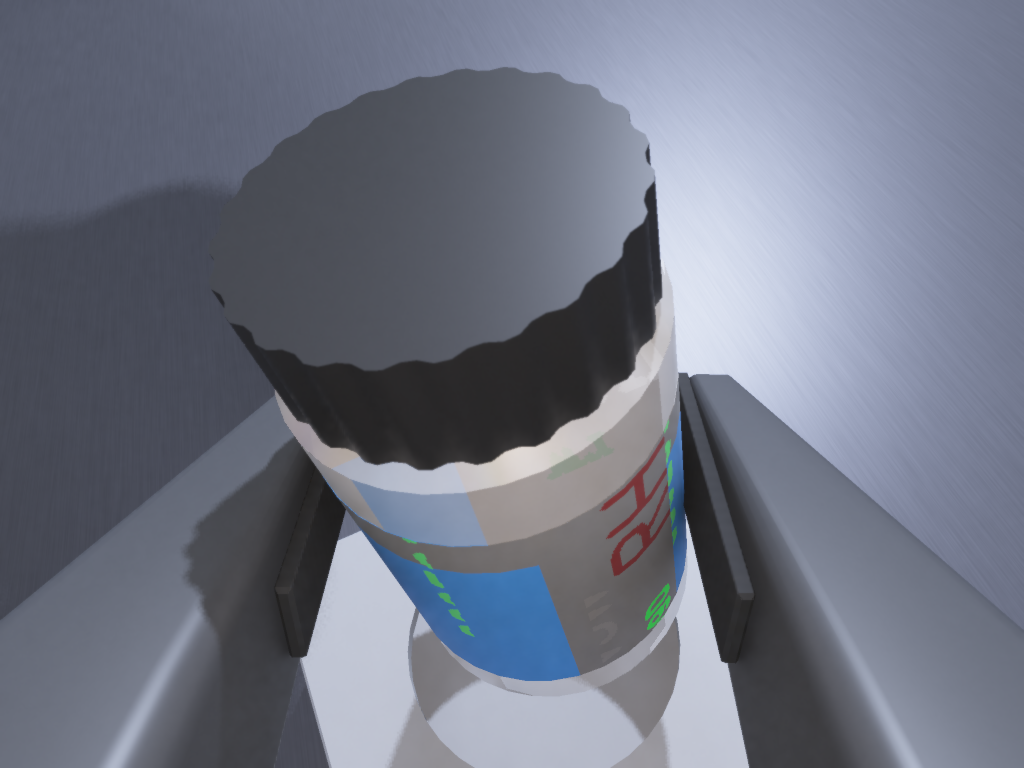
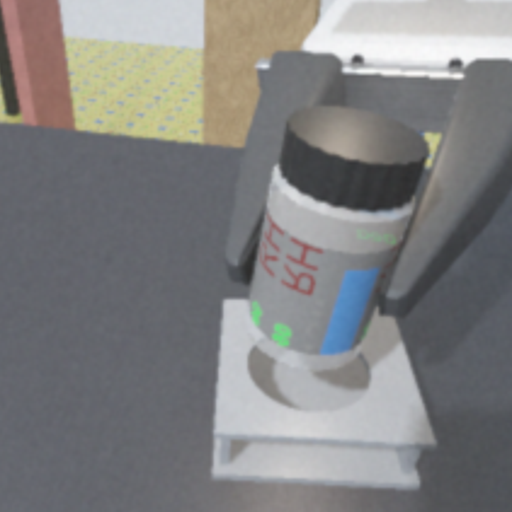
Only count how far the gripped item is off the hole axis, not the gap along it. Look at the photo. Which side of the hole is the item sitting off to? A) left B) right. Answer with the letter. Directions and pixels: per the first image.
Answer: B
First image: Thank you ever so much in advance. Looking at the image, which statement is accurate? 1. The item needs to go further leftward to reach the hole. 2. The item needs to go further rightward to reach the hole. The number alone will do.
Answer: 1
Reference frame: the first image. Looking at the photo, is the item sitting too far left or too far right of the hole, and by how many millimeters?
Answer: Too far right, 3.3 mm
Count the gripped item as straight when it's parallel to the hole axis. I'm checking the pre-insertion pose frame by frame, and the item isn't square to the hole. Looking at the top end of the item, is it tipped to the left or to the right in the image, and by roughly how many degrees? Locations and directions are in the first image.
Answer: To the left, about 5°
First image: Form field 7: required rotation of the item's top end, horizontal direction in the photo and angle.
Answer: Right, 5°
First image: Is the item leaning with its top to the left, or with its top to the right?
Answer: Top to the left
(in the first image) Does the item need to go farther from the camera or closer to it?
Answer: Closer to the camera, by 3.4 mm.
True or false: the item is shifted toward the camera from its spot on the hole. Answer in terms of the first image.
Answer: False
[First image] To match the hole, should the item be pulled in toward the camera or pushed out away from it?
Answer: Pulled in
